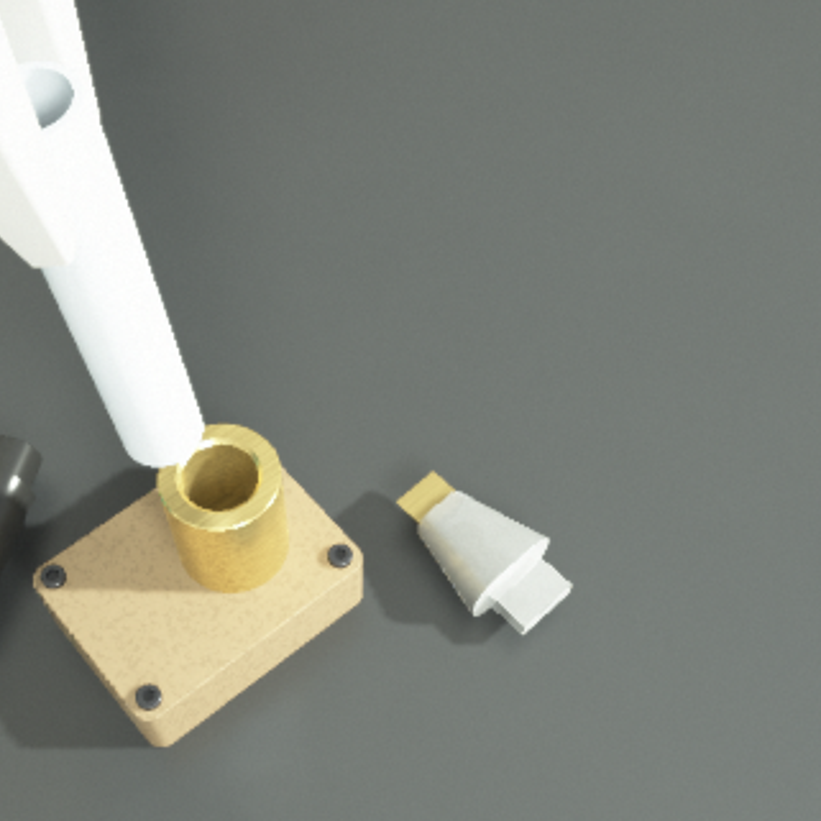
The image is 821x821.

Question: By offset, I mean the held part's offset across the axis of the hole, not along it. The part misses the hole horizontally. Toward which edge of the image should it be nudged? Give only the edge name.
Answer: right

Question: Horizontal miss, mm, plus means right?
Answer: -10 mm

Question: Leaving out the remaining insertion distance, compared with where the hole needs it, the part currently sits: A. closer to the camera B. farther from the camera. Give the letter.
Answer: B

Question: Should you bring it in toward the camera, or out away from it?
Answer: In toward the camera

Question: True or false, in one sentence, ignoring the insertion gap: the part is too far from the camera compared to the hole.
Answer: True, it is too far from the camera.

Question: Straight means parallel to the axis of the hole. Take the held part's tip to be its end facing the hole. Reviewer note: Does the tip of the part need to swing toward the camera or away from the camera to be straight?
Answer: The tip needs to swing 2° away from the camera.

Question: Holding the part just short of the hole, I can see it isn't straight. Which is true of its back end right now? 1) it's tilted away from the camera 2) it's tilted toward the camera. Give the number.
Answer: 1

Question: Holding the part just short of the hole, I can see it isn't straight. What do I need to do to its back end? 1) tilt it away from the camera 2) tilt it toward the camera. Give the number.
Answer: 2

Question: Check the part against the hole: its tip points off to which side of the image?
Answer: Right
